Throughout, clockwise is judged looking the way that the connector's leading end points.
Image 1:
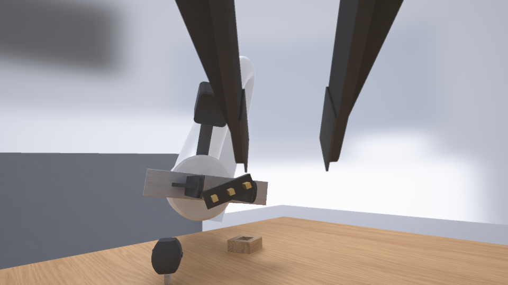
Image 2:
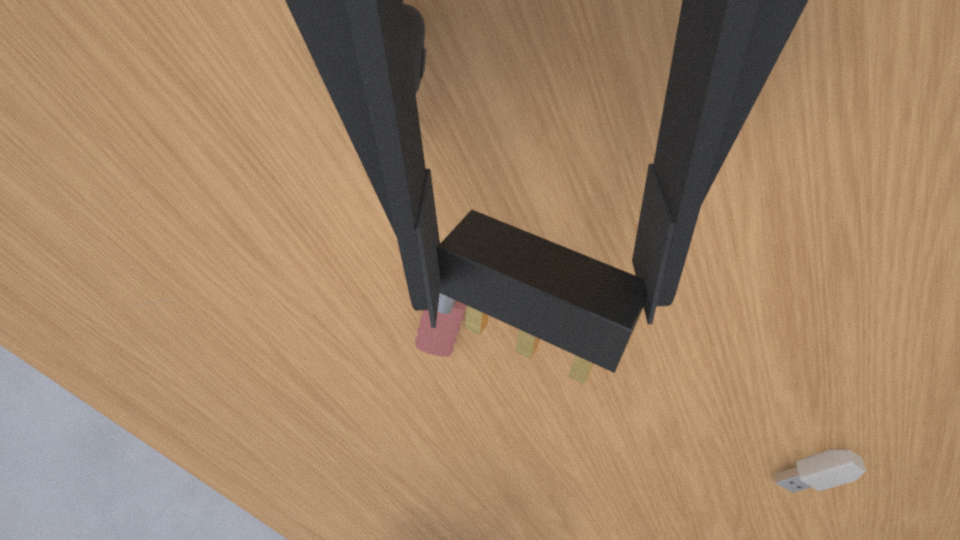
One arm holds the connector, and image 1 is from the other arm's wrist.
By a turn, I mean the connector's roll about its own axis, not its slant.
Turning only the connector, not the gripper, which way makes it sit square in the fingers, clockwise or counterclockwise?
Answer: counterclockwise
